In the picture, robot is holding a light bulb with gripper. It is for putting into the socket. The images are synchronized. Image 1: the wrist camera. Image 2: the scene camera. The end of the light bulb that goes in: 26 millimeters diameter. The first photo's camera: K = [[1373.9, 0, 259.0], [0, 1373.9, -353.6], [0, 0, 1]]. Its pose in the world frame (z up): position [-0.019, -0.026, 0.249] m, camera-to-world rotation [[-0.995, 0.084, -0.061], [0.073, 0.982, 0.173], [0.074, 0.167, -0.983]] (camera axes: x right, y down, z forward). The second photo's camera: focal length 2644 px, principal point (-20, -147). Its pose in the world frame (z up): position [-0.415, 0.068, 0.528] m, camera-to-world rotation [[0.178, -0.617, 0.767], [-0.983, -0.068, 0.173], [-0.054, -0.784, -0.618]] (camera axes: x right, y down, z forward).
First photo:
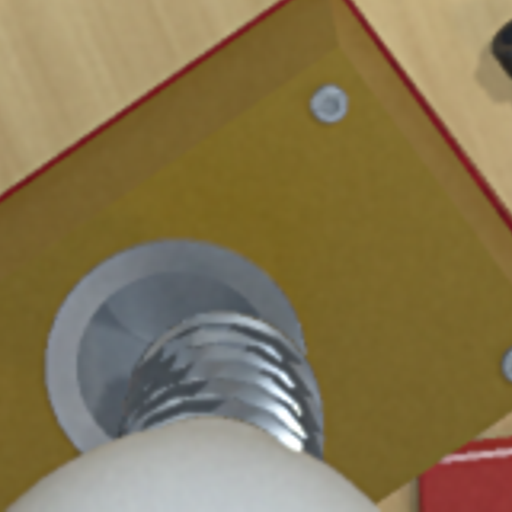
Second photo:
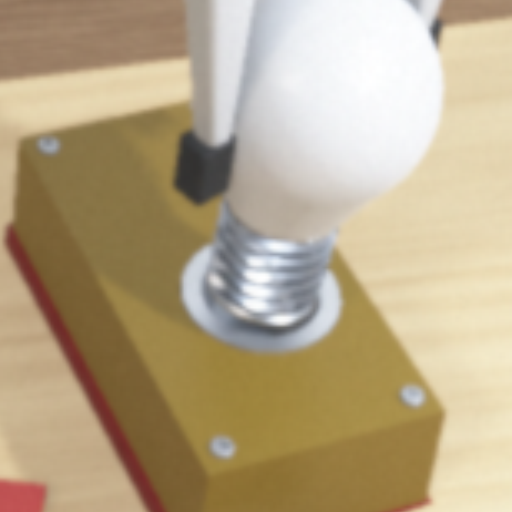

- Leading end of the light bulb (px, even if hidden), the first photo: (225, 405)
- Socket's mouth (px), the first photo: (176, 367)
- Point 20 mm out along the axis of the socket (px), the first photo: (168, 466)
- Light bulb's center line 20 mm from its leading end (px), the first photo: (215, 501)
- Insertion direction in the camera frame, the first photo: [-0.01, -0.08, 1.00]
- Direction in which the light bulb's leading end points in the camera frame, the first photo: [0.03, 0.00, 1.00]
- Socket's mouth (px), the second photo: (261, 292)
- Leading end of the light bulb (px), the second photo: (261, 285)
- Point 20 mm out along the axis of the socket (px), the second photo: (270, 227)
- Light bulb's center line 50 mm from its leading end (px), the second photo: (307, 113)
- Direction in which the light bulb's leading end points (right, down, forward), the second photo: [-0.14, 0.81, 0.57]
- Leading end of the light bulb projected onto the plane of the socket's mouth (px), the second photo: (257, 313)
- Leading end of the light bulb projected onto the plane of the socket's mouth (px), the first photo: (225, 364)

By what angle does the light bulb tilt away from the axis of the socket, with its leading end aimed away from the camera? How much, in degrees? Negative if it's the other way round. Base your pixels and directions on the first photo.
5

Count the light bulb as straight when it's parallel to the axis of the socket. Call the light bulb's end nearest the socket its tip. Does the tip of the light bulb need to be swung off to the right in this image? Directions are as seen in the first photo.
No.

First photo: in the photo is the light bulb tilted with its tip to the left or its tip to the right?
right

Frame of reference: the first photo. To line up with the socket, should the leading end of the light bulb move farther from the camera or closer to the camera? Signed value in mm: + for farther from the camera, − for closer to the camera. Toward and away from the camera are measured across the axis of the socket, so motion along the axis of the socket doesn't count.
0.6

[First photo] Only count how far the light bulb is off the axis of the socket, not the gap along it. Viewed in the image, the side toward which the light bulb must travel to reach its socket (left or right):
Left
